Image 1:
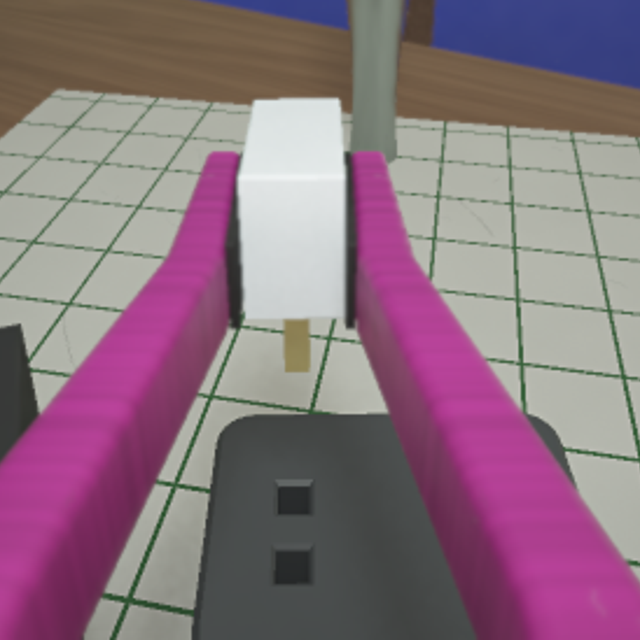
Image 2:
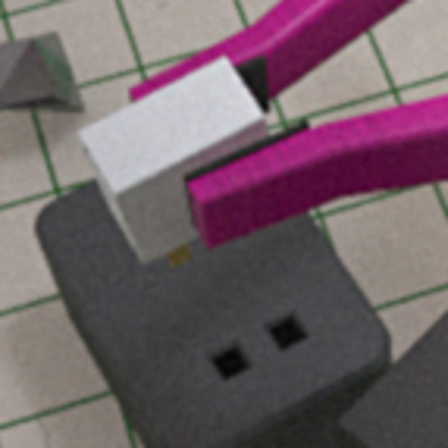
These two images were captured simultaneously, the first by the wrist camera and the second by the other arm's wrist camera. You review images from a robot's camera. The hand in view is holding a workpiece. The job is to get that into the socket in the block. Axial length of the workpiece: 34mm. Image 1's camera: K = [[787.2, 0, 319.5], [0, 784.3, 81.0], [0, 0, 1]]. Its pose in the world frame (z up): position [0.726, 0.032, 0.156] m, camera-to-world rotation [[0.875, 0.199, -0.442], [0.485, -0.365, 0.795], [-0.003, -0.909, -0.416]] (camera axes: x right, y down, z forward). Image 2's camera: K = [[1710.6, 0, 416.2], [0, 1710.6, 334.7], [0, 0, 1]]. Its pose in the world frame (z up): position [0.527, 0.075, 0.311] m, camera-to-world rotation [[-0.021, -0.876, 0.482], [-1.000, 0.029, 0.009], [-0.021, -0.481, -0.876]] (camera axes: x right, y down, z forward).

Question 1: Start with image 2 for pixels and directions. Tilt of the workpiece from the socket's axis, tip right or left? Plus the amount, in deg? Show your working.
Tip at [210, 238]
30 mm back along its center line: [175, 138]
If it were straight, that would be at [185, 132]
The difference has a component of 11.4 px left
At about 6.71 px/mm, that's 11.4 / 6.71 = 1.7 mm
Its back end leans asin(1.7 / 30) = 3° that way, so its tip points right
=> 3 degrees right

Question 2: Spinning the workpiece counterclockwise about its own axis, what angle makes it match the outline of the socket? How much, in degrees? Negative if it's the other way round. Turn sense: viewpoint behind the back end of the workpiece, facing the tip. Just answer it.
+1

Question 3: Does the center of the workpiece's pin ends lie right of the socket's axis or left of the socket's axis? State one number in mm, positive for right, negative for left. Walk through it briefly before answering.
Tip at [210, 238], socket at [258, 346]
Gap along the axis ≈ 38.6 mm
Pushed straight in, it lands at [237, 349]
Its miss has a component of 21.5 px left
Scale that way ≈ 5.42 px/mm
Offset = 21.5 / 5.42 = 4.0 mm
=> -4.0

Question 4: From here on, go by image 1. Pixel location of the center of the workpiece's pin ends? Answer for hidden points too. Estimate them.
[298, 335]

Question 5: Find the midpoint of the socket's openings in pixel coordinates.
[292, 529]

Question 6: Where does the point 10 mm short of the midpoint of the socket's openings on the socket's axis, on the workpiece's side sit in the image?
[291, 487]

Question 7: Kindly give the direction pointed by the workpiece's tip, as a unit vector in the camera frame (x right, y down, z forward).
[0.01, 0.93, 0.36]

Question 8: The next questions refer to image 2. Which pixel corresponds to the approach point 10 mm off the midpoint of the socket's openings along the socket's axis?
[252, 319]

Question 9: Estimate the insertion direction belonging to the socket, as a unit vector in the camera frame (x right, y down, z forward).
[0.02, 0.48, 0.88]

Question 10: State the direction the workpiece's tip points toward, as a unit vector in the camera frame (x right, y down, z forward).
[0.07, 0.45, 0.89]

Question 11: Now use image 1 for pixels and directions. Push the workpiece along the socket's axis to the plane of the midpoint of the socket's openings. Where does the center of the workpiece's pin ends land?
[301, 508]
